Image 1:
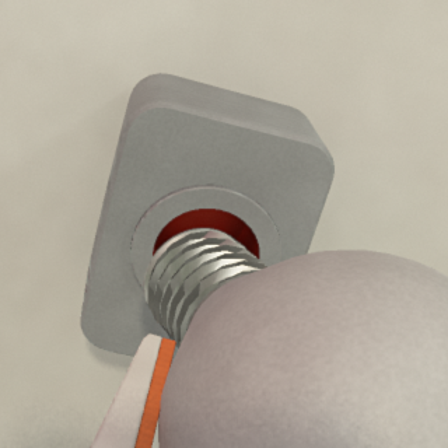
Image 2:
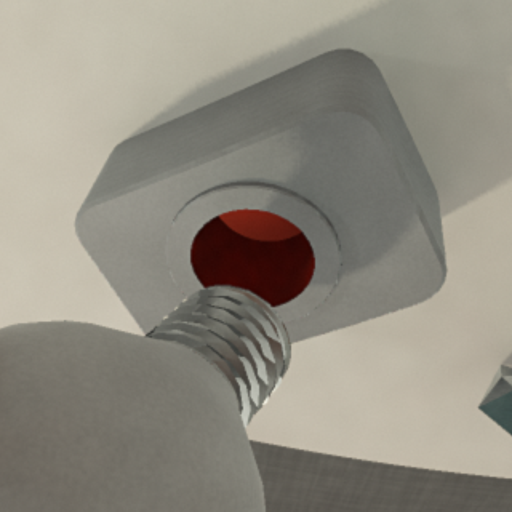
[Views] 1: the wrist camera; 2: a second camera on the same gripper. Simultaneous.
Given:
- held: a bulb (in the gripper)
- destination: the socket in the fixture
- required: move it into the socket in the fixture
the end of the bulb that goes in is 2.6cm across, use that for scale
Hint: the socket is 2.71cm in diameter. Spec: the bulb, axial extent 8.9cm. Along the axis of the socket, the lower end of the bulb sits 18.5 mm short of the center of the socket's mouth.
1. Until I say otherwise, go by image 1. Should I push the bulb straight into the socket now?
Not yet. Tilt the bulb's back end 20° left, pivoting on its leading end. Shift the bulb 3.4 mm right and 5.1 mm to the far side. Then slide it straight in.
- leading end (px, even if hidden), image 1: (194, 278)
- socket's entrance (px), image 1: (206, 256)
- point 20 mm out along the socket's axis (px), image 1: (212, 299)
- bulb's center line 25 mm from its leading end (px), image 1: (245, 330)
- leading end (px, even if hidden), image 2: (234, 340)
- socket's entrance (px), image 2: (252, 261)
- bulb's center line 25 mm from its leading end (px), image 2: (174, 402)
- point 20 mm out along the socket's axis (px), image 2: (238, 323)
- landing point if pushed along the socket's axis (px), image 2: (247, 282)
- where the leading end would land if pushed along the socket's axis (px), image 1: (190, 240)
